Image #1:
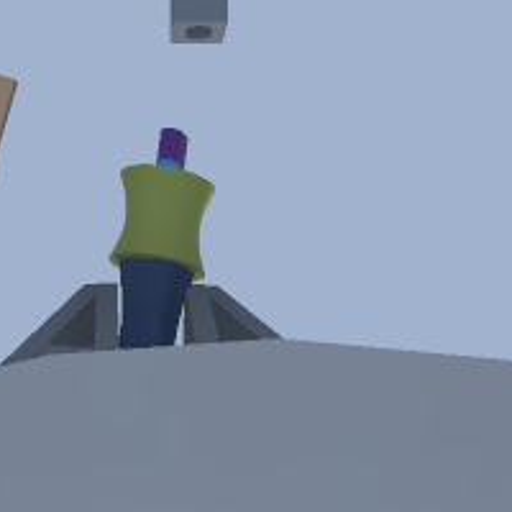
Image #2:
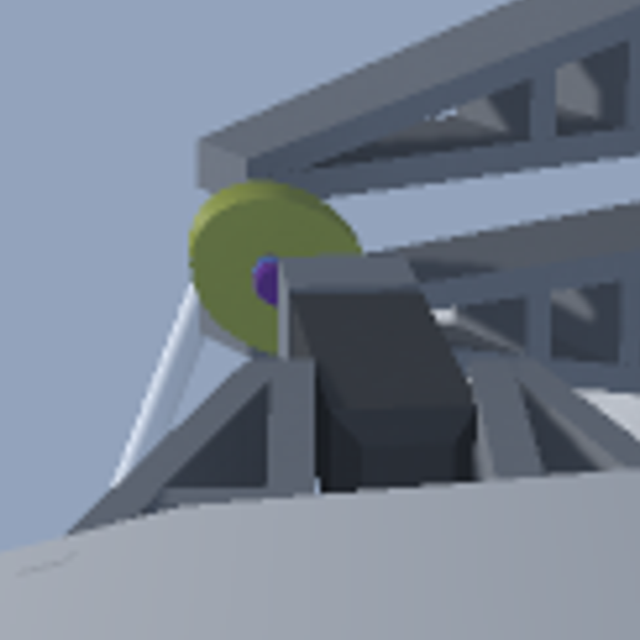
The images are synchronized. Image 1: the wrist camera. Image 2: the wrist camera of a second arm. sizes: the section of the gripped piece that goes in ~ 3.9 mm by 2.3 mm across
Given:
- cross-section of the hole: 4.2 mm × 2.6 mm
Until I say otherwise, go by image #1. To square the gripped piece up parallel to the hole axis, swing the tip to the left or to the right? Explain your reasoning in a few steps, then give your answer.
Tip at (174, 133)
20 mm back along its center line: (150, 318)
If it were straight, that would be at (174, 321)
The difference has a component of 23.5 px to the left
At about 9.71 px/mm, that's 23.5 / 9.71 = 2.4 mm
Its tail end leans asin(2.4 / 20) = 7° that way, so its tip points to the right
Final answer: left
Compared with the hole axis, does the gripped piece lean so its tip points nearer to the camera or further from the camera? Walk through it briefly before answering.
Tip at (174, 133)
20 mm back along its center line: (150, 318)
If it were straight, that would be at (174, 321)
The difference has a component of 1.5 px nearer to the camera
At about 1.21 px/mm, that's 1.5 / 1.21 = 1.2 mm
Its tail end leans asin(1.2 / 20) = 3° that way, so its tip points further from the camera
Final answer: further
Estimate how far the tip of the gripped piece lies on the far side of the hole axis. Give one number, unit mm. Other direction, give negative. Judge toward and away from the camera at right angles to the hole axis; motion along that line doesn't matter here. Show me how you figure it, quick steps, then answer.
Image #1: tip at (174, 133), hole at (198, 32)
Image #2: tip at (286, 292), hole at (340, 302)
Let g be the gap along the axis, d the offset away from image #1's camera, and s the offset to the right in image #1
s ≈ -2.5 mm
In image #1 it looks 10.6 mm out along the axis: 0.95 g + 0.32 d = 10.6
In image #2 it looks -2.9 mm across the axis (right is positive): -0.91 d + 0.41 s = -2.9
Solving: g = 10.5 mm, d = 2.1 mm
Final answer: 2.1
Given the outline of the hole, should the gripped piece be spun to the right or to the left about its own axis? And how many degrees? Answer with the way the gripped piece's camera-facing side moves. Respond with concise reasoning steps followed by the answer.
Across its tip, its midline runs from (164, 133) to (184, 133)
Matched to the hole, that would run from (163, 132) to (185, 135)
So it's rolled about 27° to the left
Final answer: right, 27°
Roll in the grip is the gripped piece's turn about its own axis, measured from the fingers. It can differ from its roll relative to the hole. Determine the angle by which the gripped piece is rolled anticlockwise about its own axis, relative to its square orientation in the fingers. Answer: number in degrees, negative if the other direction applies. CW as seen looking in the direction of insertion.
27
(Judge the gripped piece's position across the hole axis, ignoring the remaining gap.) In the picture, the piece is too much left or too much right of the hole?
Too much left
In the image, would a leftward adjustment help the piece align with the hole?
No
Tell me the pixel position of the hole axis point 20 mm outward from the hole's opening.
(198, 218)
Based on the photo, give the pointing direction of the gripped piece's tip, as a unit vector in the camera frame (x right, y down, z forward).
[0.13, -0.96, 0.24]
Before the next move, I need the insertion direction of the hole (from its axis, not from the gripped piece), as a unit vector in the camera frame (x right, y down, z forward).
[0.01, -0.98, 0.19]
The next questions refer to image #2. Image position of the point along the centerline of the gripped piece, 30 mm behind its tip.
(269, 225)
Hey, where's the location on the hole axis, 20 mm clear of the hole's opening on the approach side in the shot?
(306, 214)
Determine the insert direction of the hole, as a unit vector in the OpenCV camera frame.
[0.10, 0.26, -0.96]
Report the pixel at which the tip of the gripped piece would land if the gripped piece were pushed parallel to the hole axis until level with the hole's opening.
(303, 342)
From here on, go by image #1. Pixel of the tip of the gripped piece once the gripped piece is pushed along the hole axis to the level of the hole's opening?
(174, 39)
